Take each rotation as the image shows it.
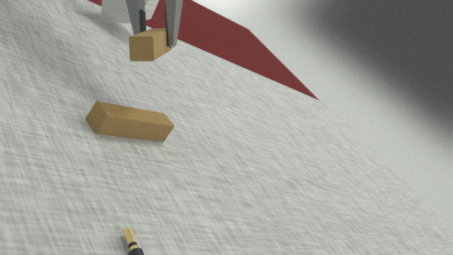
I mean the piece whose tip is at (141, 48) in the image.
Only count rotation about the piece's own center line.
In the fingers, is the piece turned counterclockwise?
no

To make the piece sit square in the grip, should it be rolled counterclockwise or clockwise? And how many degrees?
counterclockwise, 8 degrees
